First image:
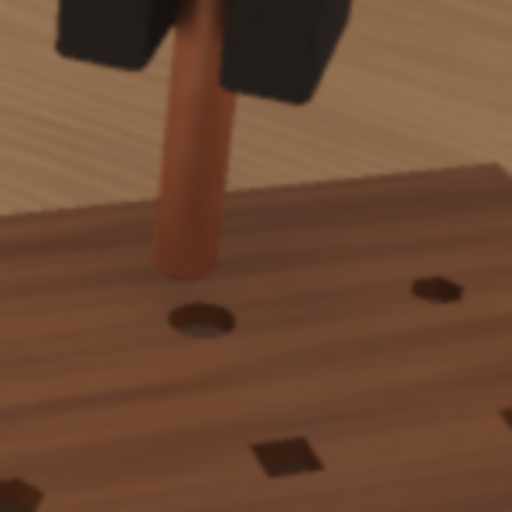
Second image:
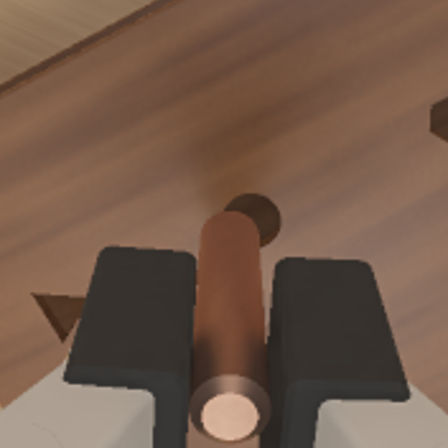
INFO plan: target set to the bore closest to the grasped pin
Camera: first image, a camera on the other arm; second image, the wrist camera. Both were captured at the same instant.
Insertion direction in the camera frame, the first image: [-0.05, 0.86, 0.51]

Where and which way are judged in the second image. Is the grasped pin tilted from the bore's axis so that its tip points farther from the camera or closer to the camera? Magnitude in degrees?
Closer, 1.5 degrees

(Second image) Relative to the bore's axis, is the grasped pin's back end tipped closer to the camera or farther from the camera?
Farther
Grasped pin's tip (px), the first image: (183, 269)
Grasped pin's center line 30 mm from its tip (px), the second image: (229, 360)

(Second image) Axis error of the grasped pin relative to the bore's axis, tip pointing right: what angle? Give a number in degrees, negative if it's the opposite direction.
-3.2

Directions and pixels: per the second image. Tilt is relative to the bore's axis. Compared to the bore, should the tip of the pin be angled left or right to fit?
Right.
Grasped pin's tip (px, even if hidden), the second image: (229, 234)
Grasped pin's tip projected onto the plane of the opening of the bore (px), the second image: (232, 218)
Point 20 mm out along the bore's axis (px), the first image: (212, 147)
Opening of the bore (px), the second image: (251, 221)
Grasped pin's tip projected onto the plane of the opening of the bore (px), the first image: (180, 315)
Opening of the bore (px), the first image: (202, 320)

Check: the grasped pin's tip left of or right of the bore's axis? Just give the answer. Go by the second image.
Left
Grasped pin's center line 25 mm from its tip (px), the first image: (207, 51)

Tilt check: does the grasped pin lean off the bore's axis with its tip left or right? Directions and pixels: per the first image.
Left

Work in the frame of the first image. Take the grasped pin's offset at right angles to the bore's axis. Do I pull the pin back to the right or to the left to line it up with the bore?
right

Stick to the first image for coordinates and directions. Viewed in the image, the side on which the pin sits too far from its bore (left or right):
Left
